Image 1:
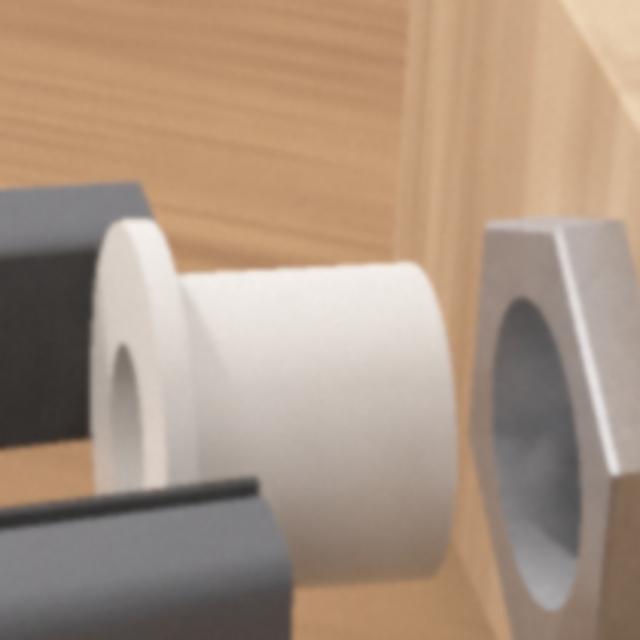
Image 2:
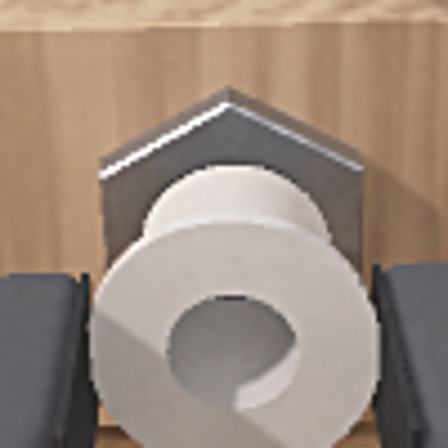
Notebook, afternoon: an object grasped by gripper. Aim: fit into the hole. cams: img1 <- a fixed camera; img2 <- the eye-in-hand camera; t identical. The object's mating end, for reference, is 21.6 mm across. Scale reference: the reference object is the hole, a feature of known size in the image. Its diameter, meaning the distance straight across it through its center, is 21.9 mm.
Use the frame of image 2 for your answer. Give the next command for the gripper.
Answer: Shift the object 3.9 mm farther from the camera. Then guide it straight in.

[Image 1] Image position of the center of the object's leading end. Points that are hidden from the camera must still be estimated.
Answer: (417, 421)

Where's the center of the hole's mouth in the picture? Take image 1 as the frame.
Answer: (535, 453)

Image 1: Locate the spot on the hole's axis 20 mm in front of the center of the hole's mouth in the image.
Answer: (253, 483)

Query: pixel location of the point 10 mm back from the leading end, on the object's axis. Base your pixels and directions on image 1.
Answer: (273, 430)

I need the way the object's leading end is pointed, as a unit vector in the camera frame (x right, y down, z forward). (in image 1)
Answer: [0.95, -0.03, 0.30]

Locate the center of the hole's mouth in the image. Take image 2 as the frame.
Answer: (233, 240)

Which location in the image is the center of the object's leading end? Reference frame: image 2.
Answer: (235, 250)

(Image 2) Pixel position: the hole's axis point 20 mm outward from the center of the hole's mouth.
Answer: (235, 338)

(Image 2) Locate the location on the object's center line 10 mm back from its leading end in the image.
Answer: (234, 298)

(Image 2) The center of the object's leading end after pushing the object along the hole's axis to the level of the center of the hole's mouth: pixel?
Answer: (234, 211)

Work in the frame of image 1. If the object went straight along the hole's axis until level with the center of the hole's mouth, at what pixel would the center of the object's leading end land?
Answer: (540, 408)
